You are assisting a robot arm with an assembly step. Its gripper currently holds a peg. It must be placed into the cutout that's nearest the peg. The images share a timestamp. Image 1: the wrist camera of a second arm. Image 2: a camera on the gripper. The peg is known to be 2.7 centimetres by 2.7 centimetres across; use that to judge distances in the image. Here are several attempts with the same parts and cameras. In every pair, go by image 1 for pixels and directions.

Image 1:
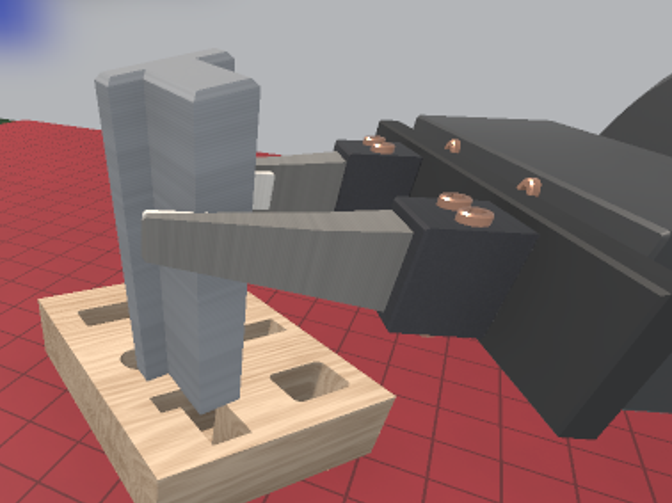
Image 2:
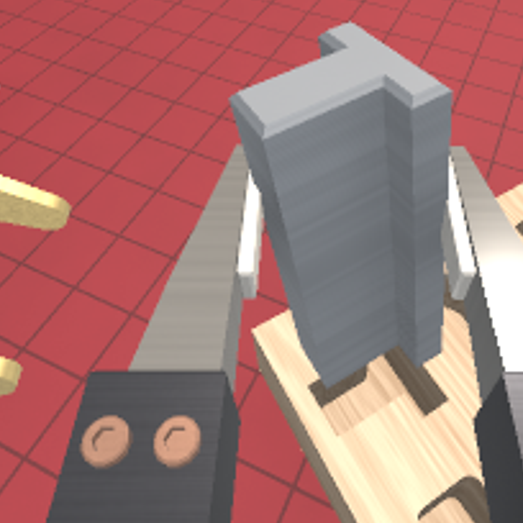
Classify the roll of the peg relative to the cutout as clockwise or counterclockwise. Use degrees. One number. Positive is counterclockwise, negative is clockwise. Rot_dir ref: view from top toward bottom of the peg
-1
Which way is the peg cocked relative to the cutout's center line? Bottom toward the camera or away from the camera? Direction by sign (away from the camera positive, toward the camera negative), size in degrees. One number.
8
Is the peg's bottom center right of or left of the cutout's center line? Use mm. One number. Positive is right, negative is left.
-5
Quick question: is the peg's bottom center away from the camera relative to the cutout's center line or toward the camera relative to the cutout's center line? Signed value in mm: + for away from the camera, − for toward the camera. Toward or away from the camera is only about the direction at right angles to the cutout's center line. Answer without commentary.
-3
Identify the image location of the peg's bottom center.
[197, 381]
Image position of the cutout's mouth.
[208, 411]

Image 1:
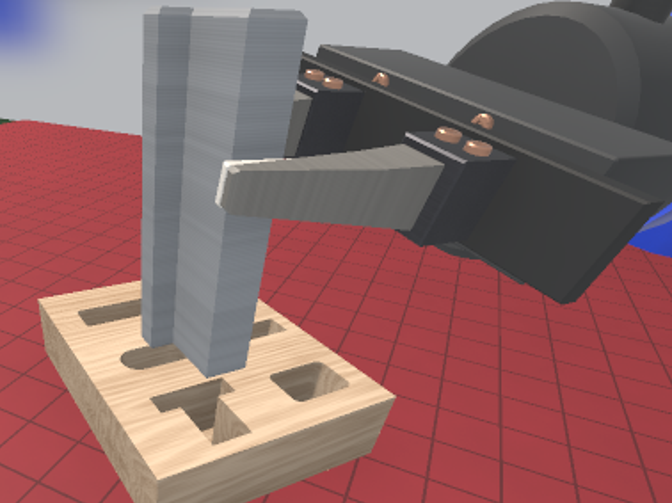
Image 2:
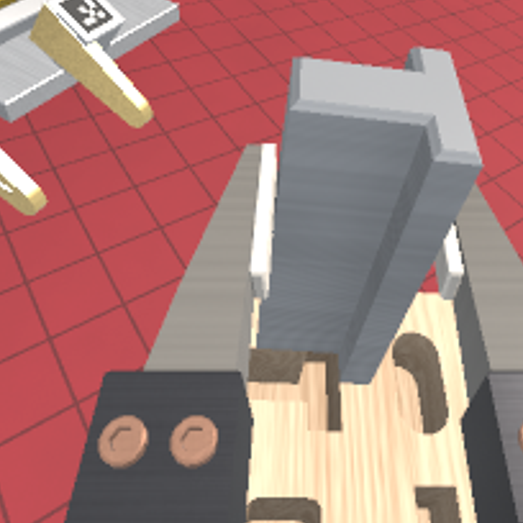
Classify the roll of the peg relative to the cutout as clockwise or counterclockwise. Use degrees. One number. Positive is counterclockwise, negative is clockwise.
-1
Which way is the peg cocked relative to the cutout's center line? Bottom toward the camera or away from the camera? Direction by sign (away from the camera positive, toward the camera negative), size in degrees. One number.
0
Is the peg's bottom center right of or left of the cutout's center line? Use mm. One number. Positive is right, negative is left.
-4
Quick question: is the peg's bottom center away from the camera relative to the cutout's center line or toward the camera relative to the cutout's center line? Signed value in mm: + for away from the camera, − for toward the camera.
2
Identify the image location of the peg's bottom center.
[201, 352]
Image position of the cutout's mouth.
[208, 411]

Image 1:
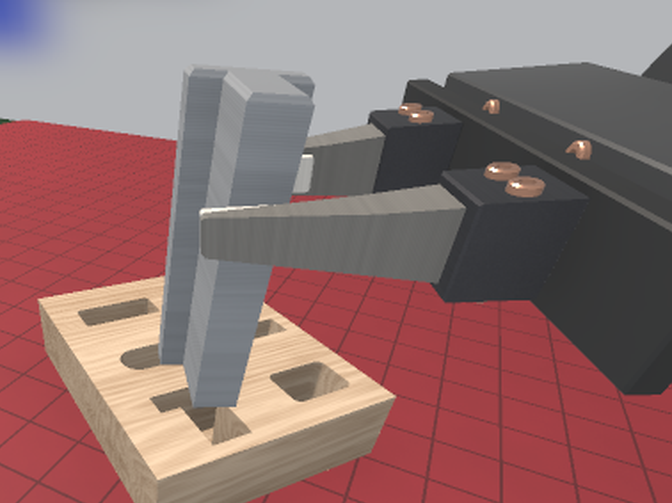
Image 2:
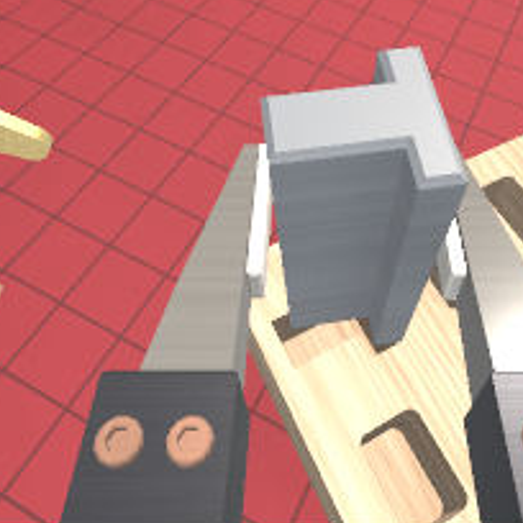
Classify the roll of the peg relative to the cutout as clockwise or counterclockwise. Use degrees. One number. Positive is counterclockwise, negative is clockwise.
-20
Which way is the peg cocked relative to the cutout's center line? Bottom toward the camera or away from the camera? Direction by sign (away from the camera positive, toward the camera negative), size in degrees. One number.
4
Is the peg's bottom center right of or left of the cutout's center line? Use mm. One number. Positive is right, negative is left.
-2
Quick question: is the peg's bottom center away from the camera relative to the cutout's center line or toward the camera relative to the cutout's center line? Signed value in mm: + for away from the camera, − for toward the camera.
2
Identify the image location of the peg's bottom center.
[205, 380]
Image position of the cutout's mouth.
[208, 411]

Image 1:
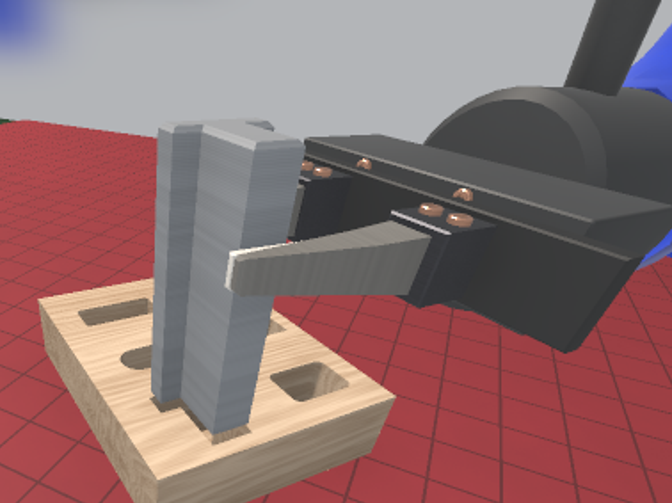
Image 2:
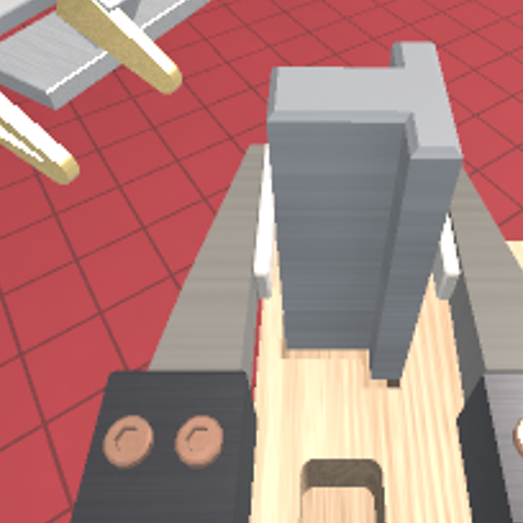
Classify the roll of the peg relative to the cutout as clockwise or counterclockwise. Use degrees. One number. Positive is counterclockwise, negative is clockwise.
0
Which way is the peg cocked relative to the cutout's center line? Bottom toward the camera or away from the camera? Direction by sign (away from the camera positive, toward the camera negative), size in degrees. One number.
0
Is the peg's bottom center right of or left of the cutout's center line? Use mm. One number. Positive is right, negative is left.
-1
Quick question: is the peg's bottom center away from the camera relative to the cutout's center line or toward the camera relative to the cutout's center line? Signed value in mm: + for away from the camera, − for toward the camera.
0
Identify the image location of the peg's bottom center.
[207, 406]
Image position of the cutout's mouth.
[208, 411]

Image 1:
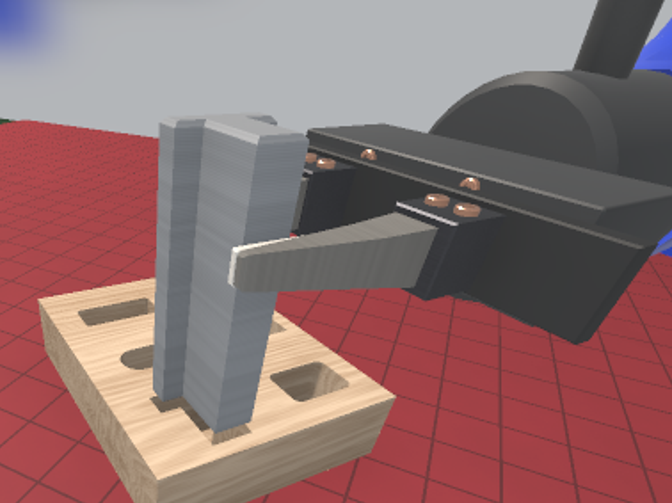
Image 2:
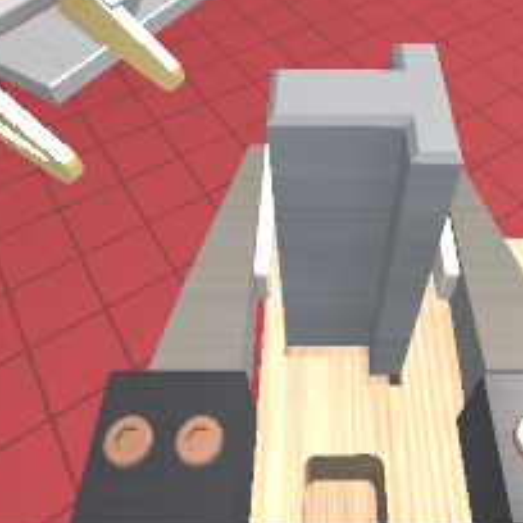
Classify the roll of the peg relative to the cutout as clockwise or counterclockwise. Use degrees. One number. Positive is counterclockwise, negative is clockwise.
0
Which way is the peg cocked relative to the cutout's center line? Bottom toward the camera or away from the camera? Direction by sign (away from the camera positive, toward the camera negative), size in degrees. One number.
0
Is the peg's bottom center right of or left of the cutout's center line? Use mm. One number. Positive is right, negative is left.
0
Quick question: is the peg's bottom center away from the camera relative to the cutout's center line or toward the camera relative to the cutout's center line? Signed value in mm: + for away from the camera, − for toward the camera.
0
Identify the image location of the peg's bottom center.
[209, 405]
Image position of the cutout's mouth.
[208, 411]

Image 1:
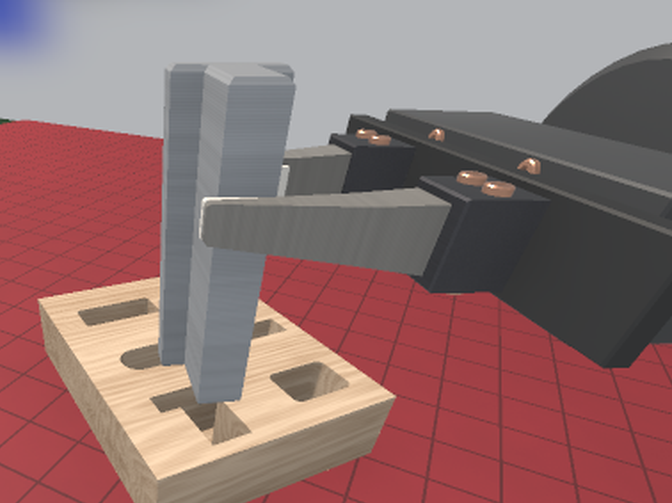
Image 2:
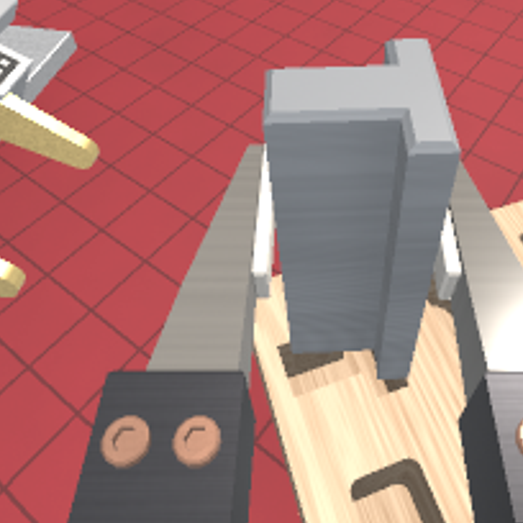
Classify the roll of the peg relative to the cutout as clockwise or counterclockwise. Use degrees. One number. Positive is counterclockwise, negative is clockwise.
-18
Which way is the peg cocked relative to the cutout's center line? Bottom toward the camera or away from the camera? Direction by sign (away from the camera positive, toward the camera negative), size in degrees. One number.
1
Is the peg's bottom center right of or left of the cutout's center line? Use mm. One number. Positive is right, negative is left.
-1
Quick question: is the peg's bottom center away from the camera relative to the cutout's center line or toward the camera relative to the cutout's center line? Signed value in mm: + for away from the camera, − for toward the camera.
2
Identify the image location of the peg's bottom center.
[208, 377]
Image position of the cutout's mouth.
[208, 411]
